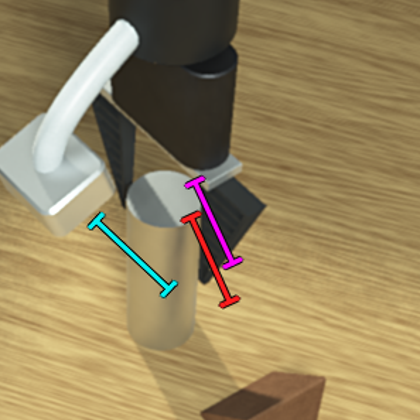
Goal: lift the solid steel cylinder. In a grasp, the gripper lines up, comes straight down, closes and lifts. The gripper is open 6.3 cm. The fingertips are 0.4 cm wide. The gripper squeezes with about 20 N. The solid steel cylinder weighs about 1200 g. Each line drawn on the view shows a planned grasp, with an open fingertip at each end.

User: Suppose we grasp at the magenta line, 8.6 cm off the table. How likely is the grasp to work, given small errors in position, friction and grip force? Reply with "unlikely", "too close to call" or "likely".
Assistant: unlikely
